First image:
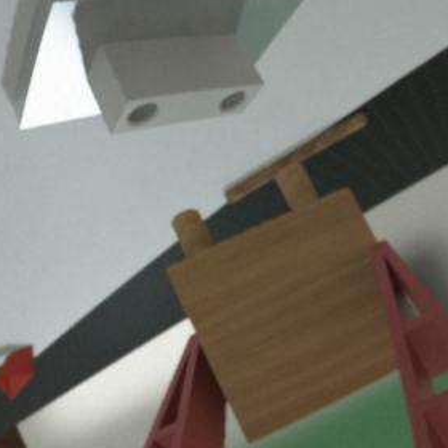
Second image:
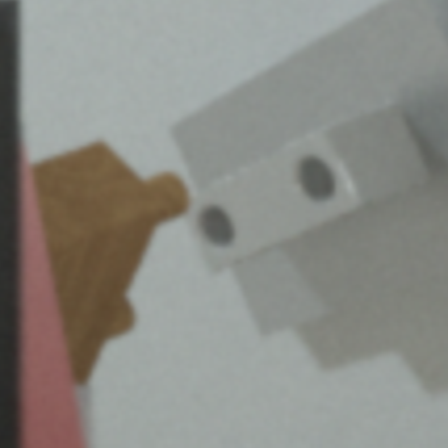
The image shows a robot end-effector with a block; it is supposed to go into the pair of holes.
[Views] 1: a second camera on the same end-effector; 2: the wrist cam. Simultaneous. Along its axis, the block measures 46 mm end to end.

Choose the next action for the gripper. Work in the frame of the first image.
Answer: Turn the block 29 degrees clockwise, as seen from its tail end. Then guide it straight in.
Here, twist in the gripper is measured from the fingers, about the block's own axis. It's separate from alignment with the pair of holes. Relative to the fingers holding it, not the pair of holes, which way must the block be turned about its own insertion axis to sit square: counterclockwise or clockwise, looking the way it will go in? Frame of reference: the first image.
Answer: Counterclockwise
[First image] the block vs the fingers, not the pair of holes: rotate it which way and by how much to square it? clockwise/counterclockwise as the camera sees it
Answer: counterclockwise, 26°
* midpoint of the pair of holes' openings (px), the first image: (191, 107)
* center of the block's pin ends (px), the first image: (236, 191)
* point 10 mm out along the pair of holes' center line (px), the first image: (210, 144)
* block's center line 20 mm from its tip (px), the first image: (279, 279)
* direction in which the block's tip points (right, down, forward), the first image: [-0.44, -0.89, 0.11]
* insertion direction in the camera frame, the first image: [-0.46, -0.89, 0.09]
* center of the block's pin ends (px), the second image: (148, 253)
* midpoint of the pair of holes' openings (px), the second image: (262, 205)
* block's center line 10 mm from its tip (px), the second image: (92, 277)
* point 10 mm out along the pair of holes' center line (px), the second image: (212, 226)
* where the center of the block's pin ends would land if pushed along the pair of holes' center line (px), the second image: (263, 206)
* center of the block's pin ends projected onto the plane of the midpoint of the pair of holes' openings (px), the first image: (191, 107)
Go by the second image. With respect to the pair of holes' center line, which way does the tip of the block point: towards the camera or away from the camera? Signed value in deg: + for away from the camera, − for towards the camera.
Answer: 1
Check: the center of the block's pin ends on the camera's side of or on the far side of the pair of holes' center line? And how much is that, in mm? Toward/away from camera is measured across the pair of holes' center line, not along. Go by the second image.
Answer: 0.0 mm
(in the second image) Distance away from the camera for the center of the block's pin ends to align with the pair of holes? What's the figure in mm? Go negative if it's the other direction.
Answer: 0.0
